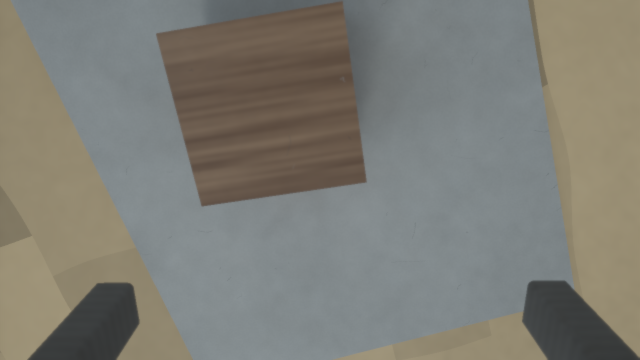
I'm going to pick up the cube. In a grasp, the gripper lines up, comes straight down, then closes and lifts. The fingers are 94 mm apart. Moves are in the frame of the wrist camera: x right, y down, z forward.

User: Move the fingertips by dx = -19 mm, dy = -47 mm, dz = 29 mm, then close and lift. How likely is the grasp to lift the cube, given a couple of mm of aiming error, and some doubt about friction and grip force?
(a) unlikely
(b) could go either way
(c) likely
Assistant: a
